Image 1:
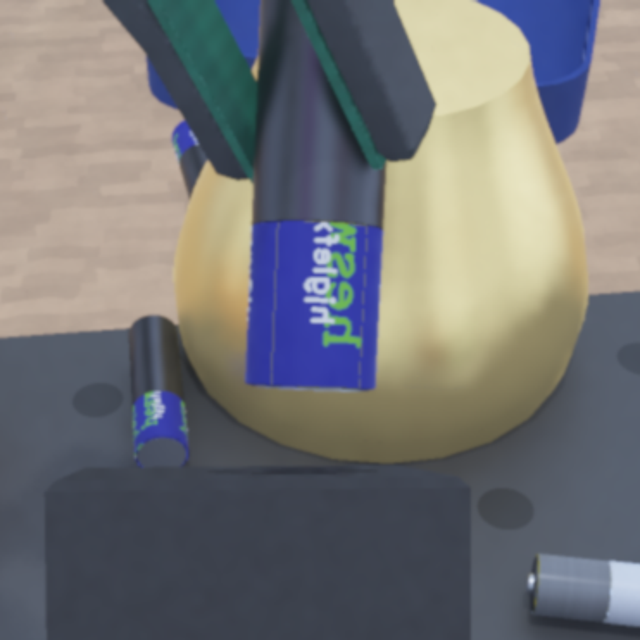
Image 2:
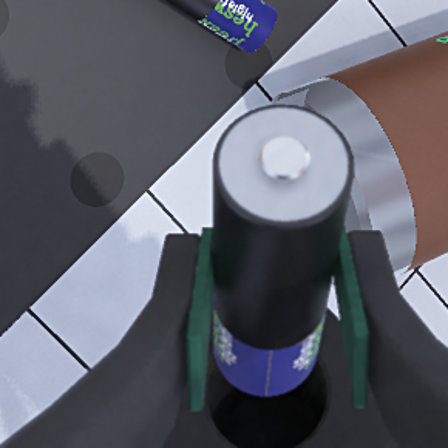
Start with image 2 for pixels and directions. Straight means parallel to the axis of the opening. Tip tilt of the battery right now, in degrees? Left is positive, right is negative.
+4°

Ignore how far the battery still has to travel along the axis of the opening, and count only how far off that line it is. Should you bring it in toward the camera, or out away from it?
In toward the camera
